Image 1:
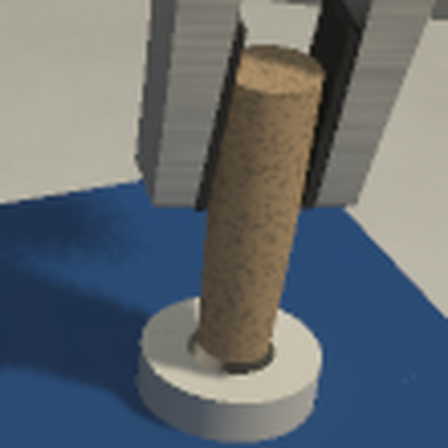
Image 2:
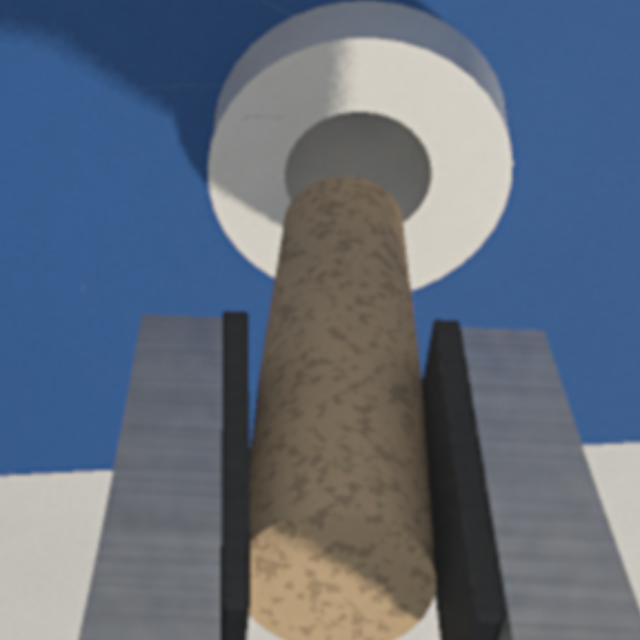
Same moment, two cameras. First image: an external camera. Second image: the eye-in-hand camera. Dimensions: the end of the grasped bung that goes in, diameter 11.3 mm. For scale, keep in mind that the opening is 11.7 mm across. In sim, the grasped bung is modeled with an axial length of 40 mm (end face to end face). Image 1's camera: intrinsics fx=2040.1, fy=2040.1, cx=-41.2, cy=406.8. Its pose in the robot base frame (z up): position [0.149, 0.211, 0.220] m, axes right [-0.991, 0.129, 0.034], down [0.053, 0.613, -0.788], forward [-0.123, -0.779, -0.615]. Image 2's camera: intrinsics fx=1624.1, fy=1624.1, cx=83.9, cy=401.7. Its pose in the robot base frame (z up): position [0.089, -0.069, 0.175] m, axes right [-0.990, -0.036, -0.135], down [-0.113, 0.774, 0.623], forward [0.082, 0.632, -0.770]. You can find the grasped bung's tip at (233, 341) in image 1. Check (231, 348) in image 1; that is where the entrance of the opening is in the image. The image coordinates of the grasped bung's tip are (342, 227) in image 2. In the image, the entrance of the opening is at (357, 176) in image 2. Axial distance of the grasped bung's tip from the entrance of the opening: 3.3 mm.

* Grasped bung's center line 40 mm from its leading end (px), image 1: (273, 69)
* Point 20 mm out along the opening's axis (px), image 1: (249, 221)
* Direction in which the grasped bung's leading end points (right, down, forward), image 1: [-0.03, 0.79, 0.61]
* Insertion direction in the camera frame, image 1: [-0.03, 0.79, 0.61]
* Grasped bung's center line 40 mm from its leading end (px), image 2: (334, 583)
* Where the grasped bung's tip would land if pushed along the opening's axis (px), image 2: (343, 205)
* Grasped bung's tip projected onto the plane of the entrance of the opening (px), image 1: (230, 361)

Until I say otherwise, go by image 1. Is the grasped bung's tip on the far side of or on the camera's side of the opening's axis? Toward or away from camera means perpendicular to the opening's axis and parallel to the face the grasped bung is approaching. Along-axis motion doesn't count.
Camera's side

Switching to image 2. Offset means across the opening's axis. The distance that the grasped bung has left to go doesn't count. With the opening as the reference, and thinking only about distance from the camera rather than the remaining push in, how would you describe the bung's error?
Further from the camera than the target

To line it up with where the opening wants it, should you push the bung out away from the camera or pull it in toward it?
Pull in
